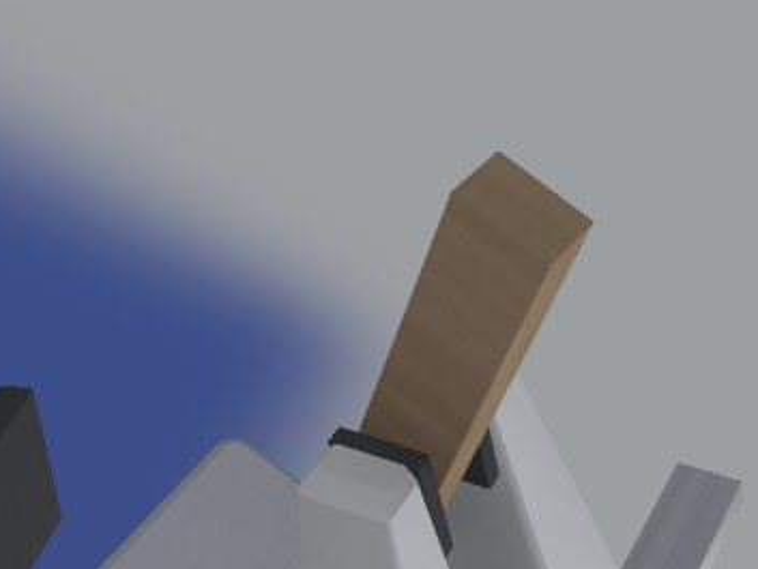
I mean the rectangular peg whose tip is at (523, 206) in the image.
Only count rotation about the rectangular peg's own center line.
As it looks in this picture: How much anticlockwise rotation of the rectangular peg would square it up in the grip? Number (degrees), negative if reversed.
7
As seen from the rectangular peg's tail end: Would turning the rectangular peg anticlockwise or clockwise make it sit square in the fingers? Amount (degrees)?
Clockwise, 7°
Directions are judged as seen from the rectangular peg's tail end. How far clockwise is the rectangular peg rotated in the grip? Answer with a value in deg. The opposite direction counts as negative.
-7
